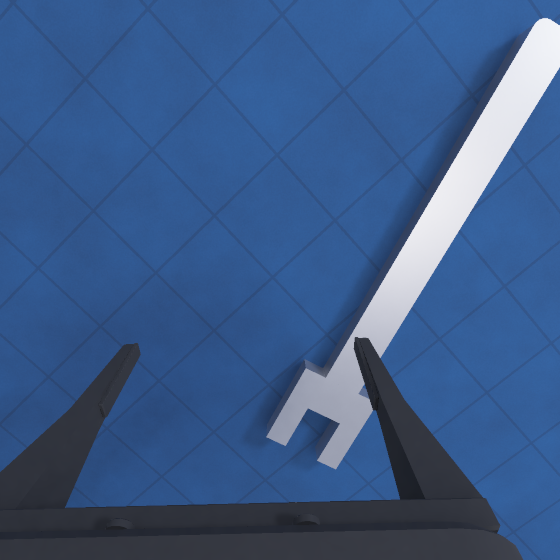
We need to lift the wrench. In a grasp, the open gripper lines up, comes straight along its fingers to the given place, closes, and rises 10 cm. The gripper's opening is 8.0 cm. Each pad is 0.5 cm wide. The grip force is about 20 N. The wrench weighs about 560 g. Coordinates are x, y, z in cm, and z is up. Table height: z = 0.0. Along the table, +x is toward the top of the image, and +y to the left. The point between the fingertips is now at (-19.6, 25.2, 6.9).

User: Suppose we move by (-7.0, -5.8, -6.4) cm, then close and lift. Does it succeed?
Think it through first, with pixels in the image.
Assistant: Open fingertips: (288, 417) and (424, 414)
Their height above the table: 0.4 cm
Way in: a finger hits the wrench at (287, 431).
Answer: No.

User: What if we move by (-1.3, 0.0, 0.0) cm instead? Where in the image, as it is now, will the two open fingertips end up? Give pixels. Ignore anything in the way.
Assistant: (142, 380) and (352, 374)
